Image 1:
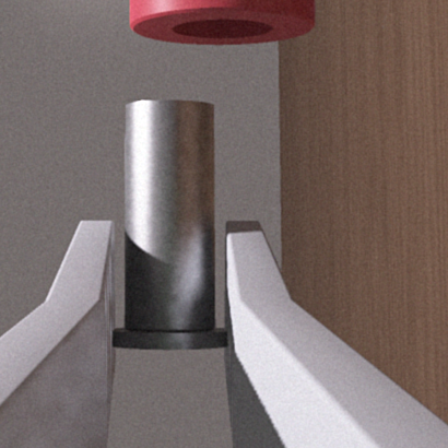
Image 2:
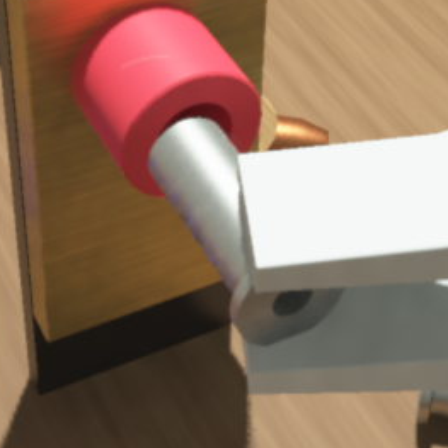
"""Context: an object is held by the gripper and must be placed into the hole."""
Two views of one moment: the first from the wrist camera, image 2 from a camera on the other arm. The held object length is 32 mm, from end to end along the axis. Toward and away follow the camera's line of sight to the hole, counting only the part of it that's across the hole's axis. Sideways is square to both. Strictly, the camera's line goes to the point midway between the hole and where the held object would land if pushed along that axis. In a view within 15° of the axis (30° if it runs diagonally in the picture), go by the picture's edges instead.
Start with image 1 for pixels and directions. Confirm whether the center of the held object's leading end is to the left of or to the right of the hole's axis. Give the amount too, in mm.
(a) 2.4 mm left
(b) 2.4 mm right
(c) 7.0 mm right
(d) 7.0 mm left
d

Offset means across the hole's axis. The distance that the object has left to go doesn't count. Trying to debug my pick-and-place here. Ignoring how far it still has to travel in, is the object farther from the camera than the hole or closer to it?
Farther
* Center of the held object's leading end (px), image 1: [169, 105]
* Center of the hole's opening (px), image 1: [222, 29]
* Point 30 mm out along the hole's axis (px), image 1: [224, 260]
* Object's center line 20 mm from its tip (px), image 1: [169, 255]
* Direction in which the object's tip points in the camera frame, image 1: [0.00, -0.99, 0.16]
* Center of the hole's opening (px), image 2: [193, 137]
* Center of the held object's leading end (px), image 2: [185, 151]
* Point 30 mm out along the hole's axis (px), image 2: [288, 265]
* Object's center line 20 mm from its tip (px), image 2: [250, 241]
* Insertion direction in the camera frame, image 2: [-0.45, -0.54, 0.71]
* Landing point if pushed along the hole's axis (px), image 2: [158, 114]
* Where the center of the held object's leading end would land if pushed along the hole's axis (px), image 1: [169, 37]
